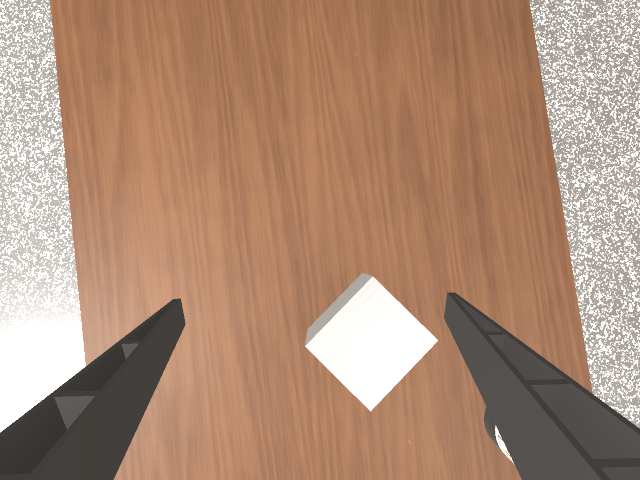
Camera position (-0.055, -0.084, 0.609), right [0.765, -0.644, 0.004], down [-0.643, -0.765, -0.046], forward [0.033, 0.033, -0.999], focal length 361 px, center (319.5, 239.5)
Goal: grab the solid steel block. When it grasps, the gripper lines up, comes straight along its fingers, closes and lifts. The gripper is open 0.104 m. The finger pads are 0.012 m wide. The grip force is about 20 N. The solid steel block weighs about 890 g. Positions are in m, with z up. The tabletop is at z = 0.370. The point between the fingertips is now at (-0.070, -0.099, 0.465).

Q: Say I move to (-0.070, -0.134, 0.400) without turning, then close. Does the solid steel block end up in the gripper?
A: Yes.

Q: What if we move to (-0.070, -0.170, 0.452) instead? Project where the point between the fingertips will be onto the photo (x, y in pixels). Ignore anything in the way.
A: (422, 432)

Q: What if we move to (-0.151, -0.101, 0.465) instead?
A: (157, 446)

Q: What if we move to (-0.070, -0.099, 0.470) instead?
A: (314, 310)

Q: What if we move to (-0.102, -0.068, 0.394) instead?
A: (241, 286)
